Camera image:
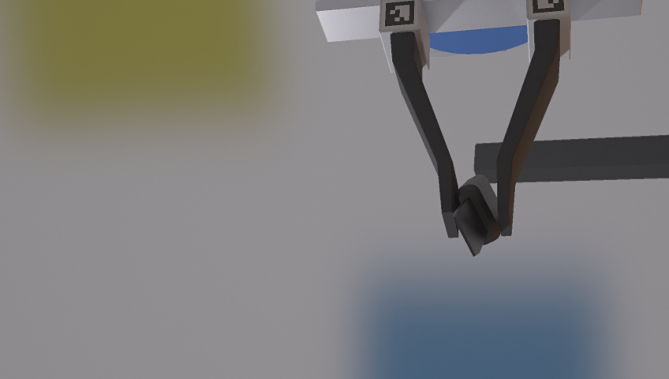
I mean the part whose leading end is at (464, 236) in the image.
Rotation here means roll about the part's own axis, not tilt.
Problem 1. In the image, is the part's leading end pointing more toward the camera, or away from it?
Toward
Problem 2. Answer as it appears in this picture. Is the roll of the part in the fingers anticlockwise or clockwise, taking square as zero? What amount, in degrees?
25 deg anticlockwise
